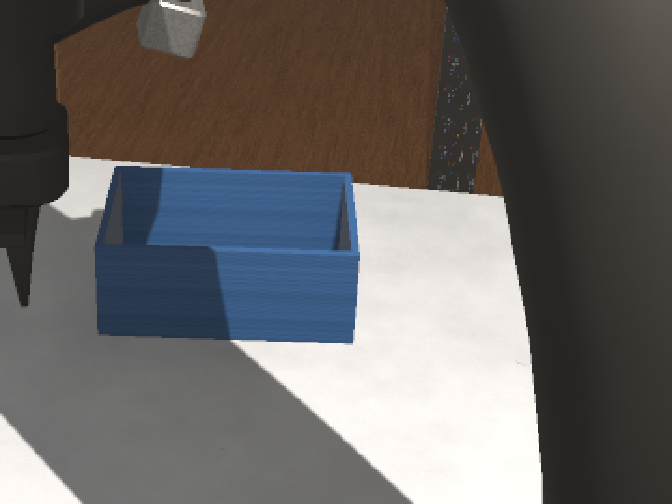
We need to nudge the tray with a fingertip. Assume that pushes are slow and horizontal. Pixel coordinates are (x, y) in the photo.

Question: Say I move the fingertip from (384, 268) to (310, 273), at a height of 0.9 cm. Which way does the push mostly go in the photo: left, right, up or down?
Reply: left

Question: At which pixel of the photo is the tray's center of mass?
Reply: (228, 261)

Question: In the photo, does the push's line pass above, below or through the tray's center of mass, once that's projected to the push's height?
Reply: Through it

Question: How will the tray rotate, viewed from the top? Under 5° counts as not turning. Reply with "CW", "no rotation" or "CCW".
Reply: no rotation
